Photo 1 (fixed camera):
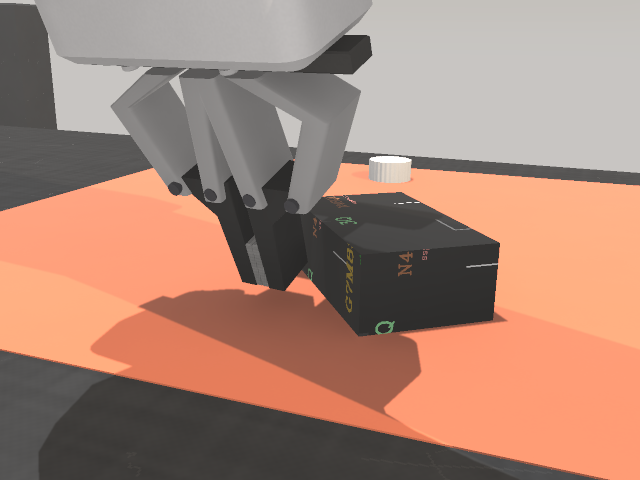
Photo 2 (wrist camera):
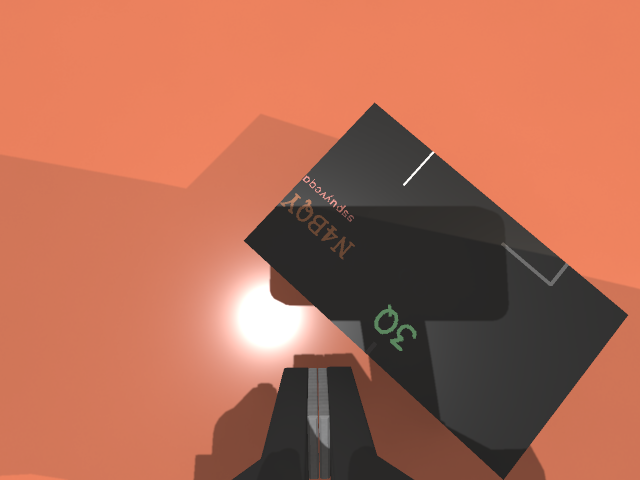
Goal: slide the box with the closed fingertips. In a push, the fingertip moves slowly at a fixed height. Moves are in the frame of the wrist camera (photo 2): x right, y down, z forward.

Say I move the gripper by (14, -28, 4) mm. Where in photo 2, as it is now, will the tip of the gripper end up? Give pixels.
(369, 289)

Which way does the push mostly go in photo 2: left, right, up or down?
up

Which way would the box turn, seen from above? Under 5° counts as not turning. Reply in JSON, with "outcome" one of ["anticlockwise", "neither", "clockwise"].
{"outcome": "clockwise"}
